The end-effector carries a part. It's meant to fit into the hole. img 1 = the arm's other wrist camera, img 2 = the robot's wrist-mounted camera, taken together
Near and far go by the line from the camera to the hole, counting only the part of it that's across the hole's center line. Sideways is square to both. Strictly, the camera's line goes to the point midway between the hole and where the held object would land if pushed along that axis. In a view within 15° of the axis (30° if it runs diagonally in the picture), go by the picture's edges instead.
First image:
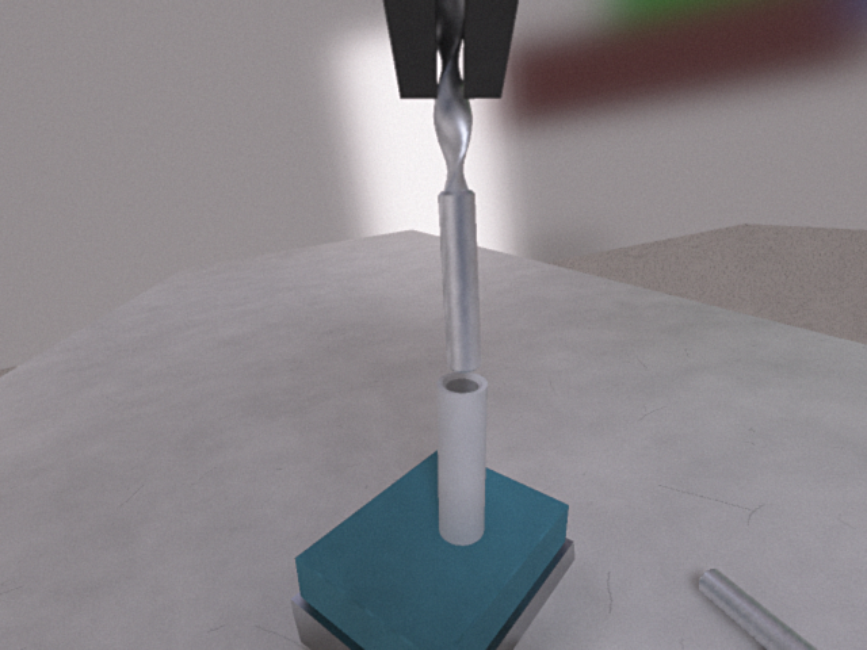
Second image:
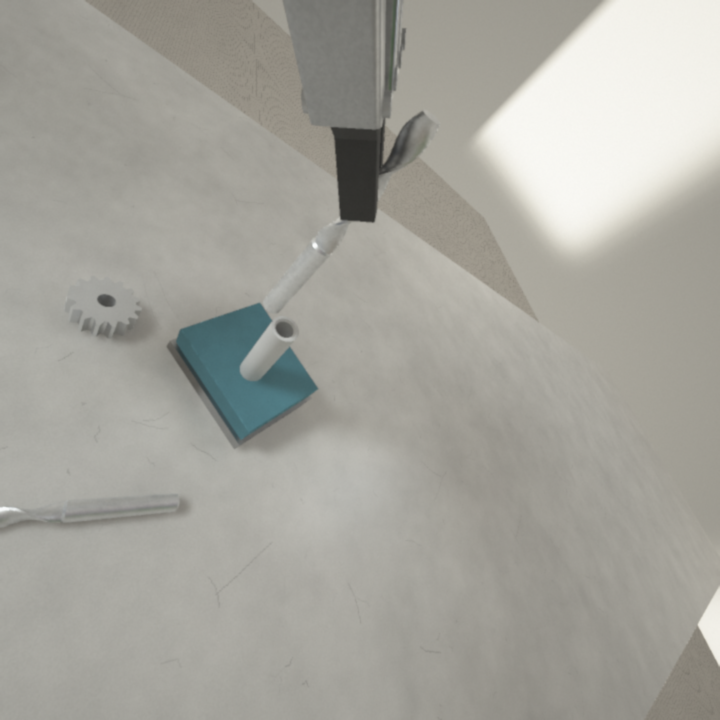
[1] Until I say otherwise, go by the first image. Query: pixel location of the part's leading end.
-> (464, 367)

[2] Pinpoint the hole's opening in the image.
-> (462, 383)

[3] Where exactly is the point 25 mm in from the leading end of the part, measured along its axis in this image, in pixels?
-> (459, 268)

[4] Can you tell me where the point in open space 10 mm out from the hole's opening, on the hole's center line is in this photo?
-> (462, 350)

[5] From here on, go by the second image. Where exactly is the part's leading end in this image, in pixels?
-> (271, 306)

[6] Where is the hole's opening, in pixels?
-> (285, 328)

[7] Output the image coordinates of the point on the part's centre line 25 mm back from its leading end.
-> (299, 273)

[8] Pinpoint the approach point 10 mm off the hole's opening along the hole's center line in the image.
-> (293, 318)

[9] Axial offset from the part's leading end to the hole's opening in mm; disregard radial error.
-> 11 mm

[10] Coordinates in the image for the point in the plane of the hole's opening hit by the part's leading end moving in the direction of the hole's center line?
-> (263, 318)

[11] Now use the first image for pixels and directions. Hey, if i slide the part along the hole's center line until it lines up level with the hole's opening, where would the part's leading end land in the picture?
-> (464, 404)

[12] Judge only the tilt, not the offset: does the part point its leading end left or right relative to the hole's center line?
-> right

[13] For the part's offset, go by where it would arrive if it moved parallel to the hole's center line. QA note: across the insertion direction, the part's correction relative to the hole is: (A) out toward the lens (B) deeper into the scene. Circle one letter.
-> B

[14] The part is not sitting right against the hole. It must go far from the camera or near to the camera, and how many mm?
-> Far from the camera, by 11 mm.

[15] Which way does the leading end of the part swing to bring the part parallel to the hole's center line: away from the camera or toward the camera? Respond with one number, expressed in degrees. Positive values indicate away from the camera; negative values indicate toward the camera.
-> 4.4

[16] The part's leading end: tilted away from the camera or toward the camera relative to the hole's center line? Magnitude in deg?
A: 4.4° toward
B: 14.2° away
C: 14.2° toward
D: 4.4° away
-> A

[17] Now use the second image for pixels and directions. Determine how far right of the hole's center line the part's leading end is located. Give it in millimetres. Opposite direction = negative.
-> -11

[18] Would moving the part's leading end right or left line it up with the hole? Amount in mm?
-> 11 mm right

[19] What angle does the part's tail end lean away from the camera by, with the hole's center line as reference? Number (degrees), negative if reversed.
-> 3.6

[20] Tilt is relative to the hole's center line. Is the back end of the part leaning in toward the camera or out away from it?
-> away
